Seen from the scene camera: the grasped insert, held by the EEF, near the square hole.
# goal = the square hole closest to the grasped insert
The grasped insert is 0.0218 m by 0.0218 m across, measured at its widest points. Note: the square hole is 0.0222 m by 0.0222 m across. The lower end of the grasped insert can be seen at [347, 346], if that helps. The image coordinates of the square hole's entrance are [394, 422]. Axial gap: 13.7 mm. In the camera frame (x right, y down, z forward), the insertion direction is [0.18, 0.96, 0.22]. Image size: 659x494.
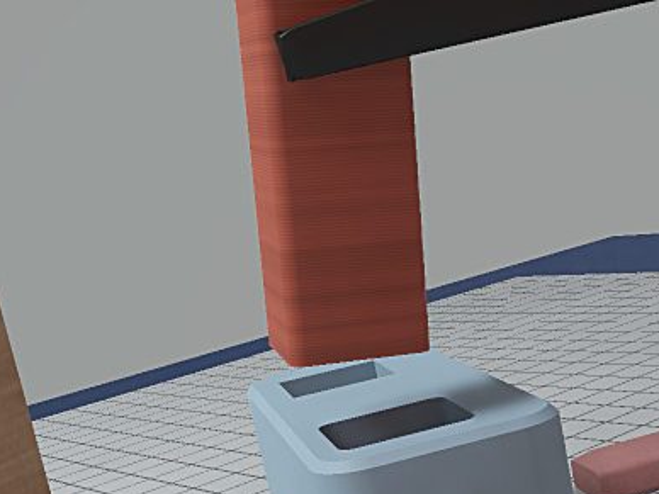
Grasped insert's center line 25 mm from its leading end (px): [334, 187]
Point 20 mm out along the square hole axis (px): [369, 301]
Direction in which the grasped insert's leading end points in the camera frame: [0.05, 0.97, 0.25]
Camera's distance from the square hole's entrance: 21.2 cm
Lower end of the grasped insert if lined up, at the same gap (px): [377, 339]
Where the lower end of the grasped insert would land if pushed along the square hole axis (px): [365, 429]
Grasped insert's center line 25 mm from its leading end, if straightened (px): [314, 189]

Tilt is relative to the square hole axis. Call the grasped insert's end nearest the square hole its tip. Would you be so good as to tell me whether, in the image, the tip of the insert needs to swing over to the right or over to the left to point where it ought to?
It needs to swing 7° over to the right.

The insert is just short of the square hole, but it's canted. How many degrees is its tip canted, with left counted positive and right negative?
+7°

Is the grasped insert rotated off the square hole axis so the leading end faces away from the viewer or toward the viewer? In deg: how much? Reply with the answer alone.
3° away

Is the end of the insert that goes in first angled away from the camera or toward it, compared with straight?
away

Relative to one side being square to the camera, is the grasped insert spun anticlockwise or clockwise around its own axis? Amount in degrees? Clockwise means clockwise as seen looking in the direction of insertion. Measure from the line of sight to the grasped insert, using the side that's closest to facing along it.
12° anticlockwise

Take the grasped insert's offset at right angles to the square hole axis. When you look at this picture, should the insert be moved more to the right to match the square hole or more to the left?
right

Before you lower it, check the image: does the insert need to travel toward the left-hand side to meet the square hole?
No

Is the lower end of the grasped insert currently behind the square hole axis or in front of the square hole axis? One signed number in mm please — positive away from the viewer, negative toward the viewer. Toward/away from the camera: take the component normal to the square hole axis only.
-1.0
